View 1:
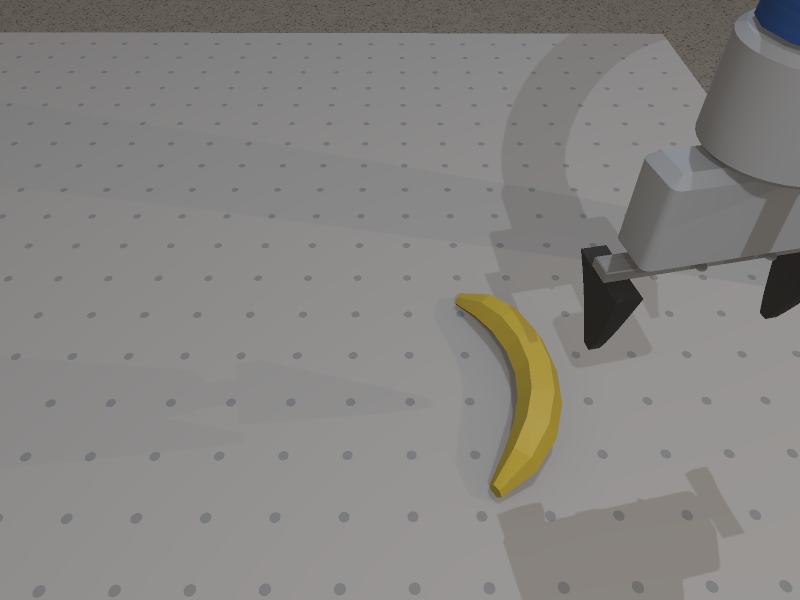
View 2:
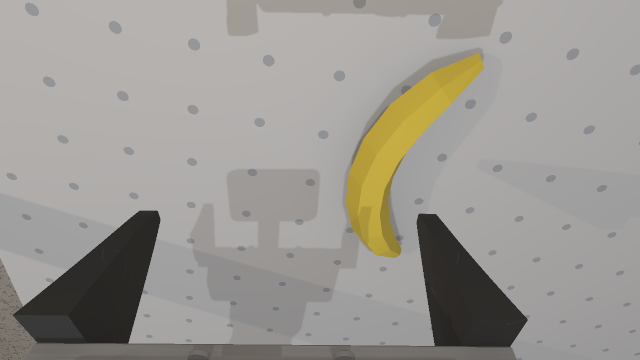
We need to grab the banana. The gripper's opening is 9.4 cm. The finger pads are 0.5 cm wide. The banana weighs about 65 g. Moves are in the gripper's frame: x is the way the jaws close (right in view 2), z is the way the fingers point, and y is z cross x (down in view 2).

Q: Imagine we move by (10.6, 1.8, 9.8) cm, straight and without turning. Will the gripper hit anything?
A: Yes.

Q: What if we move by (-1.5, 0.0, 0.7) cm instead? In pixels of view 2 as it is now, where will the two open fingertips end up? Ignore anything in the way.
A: (125, 200) and (373, 203)

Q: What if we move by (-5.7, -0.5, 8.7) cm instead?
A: (101, 90) and (279, 92)

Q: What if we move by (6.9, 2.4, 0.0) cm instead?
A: (345, 258) and (576, 260)

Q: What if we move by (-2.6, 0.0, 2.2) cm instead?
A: (112, 176) and (343, 179)

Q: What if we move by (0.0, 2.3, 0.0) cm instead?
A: (173, 255) and (407, 257)

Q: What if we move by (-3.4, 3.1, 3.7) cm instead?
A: (129, 206) and (322, 208)
